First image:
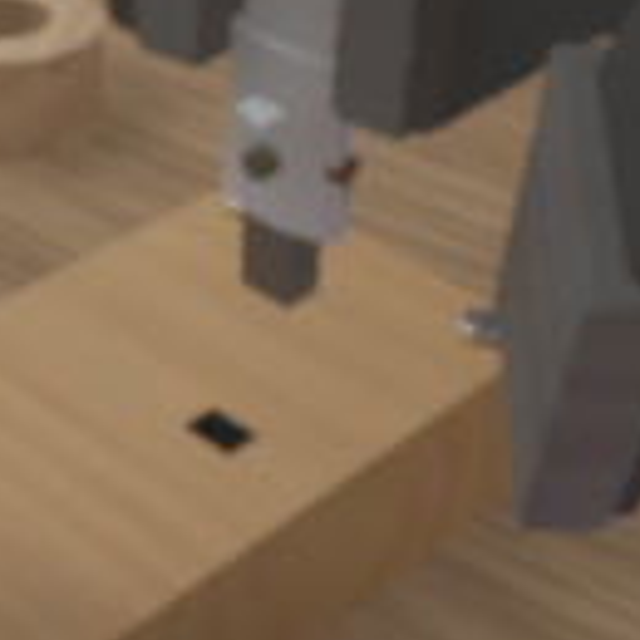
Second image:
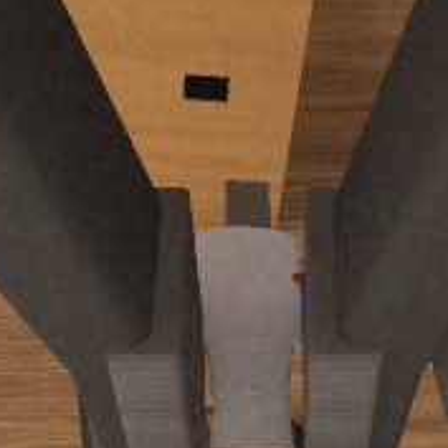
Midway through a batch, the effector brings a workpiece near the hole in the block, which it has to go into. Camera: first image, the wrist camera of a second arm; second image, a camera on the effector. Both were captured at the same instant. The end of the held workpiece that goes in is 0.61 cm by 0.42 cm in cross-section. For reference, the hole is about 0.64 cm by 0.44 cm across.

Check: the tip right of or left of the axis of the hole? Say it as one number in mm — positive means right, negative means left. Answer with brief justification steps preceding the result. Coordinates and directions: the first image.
Tip at (278, 288), hole at (220, 431)
Gap along the axis ≈ 20.4 mm
Pushed straight in, it lands at (265, 455)
Its miss has a component of 45.9 px right
Scale that way ≈ 9.81 px/mm
Offset = 45.9 / 9.81 = 4.7 mm
=> +4.7

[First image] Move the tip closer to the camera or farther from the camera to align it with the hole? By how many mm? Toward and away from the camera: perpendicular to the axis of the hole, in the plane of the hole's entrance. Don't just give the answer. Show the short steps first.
The first image: tip at (278, 288), hole at (220, 431)
The second image: tip at (246, 190), hole at (206, 88)
Let g be the gap along the axis, d the offset away from the first image's camera, and s the offset to the right in the first image
s ≈ 4.7 mm
In the first image it looks 13.6 mm out along the axis: 0.78 g + 0.63 d - 0.01 s = 13.6
In the second image it looks 13.4 mm out along the axis: 0.66 g - 0.59 d - 0.46 s = 13.4
Solving: g = 20.4 mm, d = -3.6 mm
=> farther, 3.6 mm

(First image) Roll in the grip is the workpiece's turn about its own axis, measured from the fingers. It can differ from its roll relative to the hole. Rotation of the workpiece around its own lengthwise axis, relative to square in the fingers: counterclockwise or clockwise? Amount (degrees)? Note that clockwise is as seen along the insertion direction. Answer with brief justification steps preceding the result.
Across its tip, its midline runs from (254, 274) to (302, 302)
Square in the fingers, that would run from (252, 276) to (305, 300)
So it's rolled about 7° clockwise
=> clockwise, 7°

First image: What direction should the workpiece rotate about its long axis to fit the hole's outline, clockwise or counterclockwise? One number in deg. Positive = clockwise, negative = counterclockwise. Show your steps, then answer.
Across its tip, its midline runs from (254, 274) to (302, 302)
Matched to the hole, that would run from (254, 274) to (302, 302)
So it's rolled about 0°
=> 0

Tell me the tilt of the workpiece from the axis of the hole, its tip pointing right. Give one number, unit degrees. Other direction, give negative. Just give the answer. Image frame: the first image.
+1

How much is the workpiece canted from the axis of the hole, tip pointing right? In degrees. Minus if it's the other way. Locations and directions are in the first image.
+1

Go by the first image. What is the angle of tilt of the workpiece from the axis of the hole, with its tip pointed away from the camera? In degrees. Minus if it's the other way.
+2
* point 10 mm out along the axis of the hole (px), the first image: (225, 352)
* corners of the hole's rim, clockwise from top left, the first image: (183, 426), (213, 407), (258, 435), (228, 455)
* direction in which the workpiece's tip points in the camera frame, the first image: [-0.03, 0.76, 0.65]
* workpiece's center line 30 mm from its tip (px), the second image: (250, 372)
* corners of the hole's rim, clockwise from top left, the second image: (185, 75), (228, 78), (226, 101), (184, 98)
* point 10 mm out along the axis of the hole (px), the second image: (205, 136)
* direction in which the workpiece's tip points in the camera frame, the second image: [-0.04, -0.88, 0.47]
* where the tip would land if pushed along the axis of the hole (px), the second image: (245, 89)
